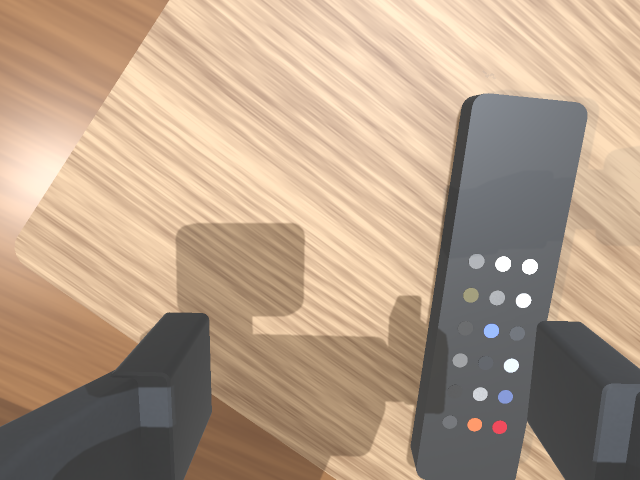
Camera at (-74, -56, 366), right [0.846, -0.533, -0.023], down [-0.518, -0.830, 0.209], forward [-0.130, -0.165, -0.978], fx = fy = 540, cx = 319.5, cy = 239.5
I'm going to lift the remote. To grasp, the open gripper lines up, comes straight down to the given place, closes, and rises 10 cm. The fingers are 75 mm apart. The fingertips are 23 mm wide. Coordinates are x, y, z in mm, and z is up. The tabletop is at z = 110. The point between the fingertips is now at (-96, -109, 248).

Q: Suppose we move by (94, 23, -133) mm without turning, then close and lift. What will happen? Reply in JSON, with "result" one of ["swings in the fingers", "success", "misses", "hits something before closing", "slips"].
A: {"result": "success"}
